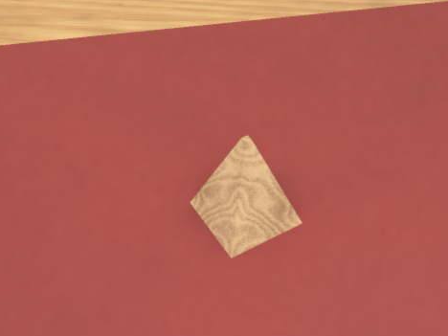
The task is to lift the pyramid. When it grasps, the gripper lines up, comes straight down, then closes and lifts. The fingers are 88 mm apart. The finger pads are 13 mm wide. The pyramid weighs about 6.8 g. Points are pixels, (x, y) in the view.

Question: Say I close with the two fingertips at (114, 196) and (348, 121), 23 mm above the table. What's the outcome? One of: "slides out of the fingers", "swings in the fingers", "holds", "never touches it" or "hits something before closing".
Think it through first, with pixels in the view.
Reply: Way in: clear.
The fingers overlap it by 13 mm from their tips.
Width at the pads: 12 mm
Once gripped, the pads press on it about 20° from head-on.
Weight: about 6.8 g
Center of mass: (245, 194), 3 mm horizontally from the middle of where it's gripped
The pads can hold that.
Answer: holds
